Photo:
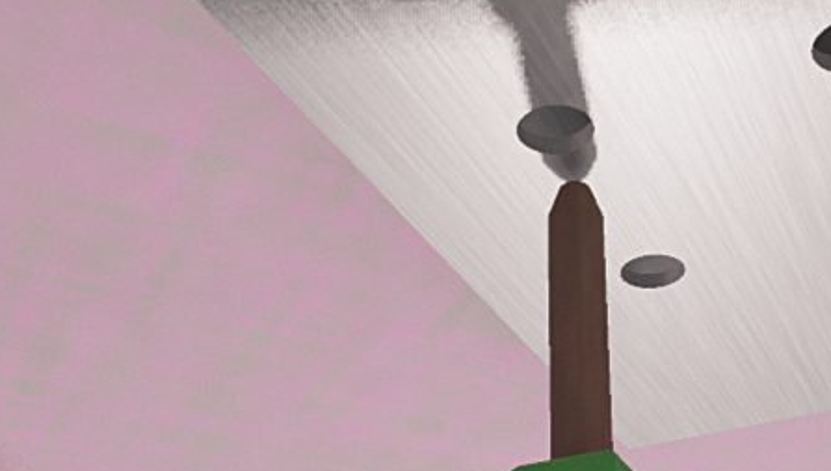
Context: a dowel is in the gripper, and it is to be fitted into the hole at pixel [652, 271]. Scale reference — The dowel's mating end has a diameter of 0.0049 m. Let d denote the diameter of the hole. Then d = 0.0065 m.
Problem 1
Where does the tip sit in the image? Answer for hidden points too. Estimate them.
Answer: [574, 190]

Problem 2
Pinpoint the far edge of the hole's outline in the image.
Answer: [652, 288]

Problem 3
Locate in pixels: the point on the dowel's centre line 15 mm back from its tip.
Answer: [578, 342]

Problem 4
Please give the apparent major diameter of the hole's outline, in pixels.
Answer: 66 px

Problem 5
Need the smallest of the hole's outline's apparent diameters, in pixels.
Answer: 34 px

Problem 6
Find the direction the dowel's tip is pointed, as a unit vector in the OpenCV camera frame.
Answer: [-0.02, -0.88, 0.48]

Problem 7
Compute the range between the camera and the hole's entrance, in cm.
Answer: 12.3 cm

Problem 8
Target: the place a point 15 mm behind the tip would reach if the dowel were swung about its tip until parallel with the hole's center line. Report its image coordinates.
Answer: [581, 342]

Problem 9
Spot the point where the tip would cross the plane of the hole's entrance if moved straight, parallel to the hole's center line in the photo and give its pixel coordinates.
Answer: [574, 179]

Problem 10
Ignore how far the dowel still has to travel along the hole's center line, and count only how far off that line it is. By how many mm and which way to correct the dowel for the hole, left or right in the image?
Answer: 6.7 mm right

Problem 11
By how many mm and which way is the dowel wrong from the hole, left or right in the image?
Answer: 6.7 mm left

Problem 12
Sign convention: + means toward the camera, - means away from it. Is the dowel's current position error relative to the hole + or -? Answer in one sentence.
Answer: The error is +.

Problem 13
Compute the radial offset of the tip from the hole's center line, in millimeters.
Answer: 17.7 mm
